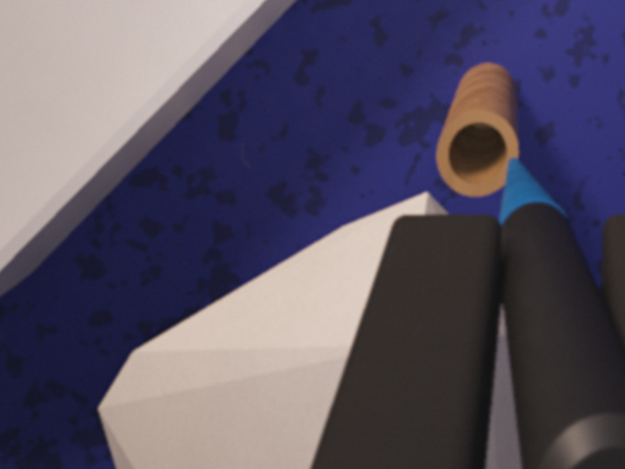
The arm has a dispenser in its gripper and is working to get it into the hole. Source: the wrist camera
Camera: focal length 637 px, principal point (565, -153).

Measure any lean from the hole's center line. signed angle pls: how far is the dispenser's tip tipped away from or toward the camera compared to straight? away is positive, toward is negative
+4°

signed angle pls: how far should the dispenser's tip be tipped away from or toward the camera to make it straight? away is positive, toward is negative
-4°

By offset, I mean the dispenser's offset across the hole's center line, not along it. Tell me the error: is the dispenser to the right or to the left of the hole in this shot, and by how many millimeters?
To the right, 6 millimeters

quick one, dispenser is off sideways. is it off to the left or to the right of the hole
to the right

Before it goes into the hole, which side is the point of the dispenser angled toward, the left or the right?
It's angled toward the left.
